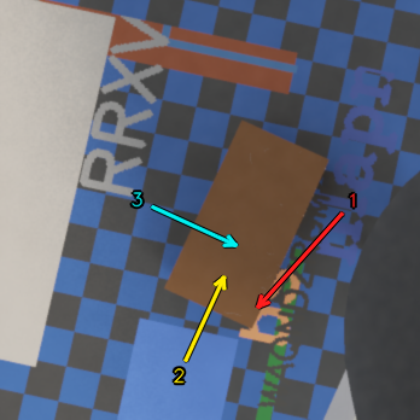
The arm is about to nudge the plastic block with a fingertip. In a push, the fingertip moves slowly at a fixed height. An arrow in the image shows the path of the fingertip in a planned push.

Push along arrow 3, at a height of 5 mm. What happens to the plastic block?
It slides, and turns counterclockwise by about 20° (seen from above).

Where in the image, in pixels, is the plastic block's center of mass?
[250, 222]

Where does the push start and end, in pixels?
From [152, 207] to [235, 244]
